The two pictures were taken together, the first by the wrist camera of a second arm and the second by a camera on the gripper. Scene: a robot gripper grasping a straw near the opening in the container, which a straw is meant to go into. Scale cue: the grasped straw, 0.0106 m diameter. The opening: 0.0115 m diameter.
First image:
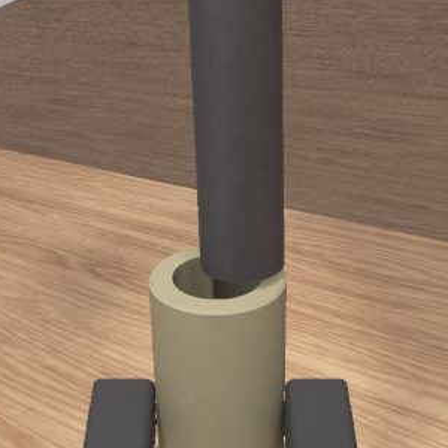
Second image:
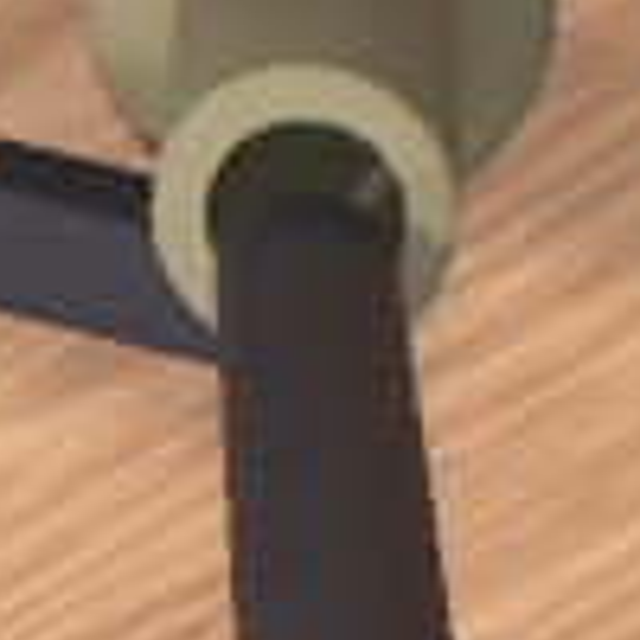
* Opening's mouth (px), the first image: x=217, y=276
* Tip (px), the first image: x=242, y=263
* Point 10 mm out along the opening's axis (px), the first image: x=216, y=204
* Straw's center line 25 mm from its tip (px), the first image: x=236, y=68
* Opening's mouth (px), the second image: x=305, y=217
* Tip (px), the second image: x=307, y=281
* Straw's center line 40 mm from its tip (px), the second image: x=338, y=591
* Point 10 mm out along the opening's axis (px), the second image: x=301, y=286
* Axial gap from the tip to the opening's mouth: 1.3 mm
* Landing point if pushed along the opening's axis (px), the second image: x=308, y=272
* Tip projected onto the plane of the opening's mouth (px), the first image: x=242, y=272

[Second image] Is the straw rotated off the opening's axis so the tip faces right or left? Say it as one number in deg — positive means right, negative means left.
-3

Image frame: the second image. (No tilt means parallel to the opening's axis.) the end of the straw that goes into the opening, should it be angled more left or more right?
right

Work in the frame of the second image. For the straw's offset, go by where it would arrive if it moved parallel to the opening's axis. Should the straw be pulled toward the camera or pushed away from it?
pulled

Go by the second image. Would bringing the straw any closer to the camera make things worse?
No

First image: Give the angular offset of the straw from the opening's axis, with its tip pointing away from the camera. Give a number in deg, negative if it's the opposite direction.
-3

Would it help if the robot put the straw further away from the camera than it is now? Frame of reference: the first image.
No
